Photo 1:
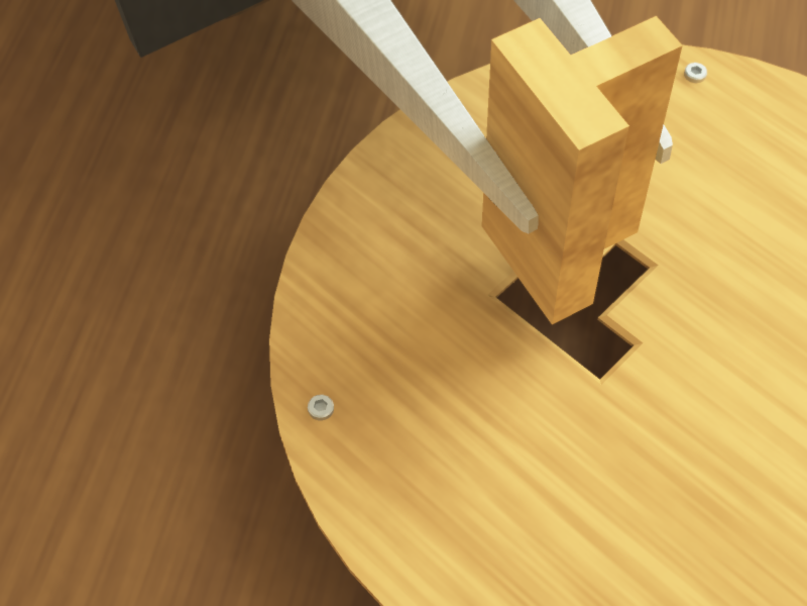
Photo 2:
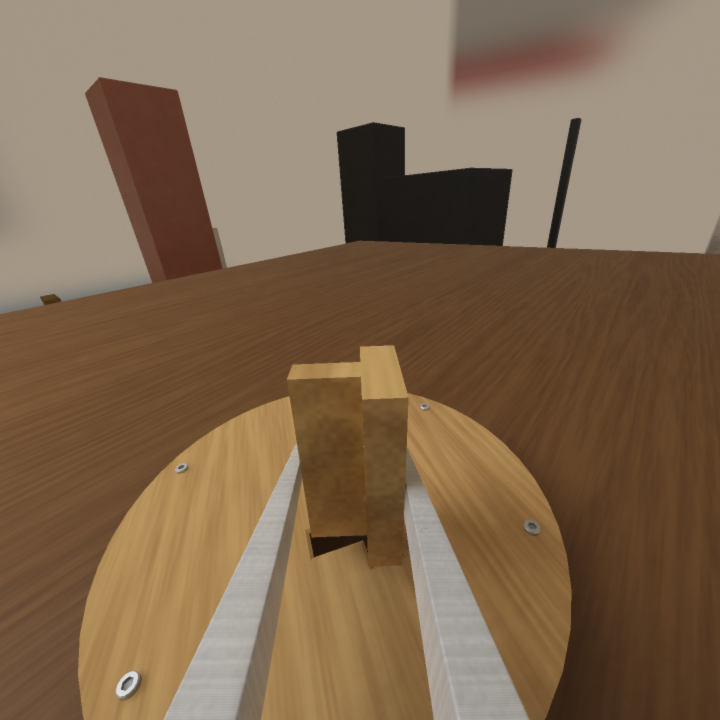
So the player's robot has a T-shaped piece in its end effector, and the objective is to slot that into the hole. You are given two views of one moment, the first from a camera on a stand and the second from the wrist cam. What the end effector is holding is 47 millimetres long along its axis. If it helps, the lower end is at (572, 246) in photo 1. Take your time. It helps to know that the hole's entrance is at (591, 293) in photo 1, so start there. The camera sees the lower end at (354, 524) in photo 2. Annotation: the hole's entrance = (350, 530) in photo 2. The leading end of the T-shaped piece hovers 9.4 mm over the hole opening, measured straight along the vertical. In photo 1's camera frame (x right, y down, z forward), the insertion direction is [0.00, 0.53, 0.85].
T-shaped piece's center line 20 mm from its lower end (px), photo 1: (583, 177)
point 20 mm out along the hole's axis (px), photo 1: (606, 227)
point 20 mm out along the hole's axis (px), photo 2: (345, 481)
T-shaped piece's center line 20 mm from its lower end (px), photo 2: (351, 469)
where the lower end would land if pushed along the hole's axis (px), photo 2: (357, 546)
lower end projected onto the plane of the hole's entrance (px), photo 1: (566, 276)
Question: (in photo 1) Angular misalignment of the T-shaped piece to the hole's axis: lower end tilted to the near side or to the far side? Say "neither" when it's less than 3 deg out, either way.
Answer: neither
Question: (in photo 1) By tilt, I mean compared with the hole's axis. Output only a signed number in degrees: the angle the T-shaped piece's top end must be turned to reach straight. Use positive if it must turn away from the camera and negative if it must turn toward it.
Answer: 2
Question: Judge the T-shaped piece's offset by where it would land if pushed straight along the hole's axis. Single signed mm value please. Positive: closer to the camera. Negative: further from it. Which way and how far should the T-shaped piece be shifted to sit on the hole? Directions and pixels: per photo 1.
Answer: 2
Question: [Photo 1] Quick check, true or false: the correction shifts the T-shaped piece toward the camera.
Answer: True
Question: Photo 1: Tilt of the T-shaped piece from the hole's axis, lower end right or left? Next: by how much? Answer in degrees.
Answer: 1 deg right
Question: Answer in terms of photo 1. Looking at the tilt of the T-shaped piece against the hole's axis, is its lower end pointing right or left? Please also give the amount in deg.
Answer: 1 deg right
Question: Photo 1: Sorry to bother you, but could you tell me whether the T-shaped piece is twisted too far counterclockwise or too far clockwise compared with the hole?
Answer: Clockwise
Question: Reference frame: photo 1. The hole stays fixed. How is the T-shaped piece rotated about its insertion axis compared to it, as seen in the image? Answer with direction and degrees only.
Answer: clockwise 17 degrees
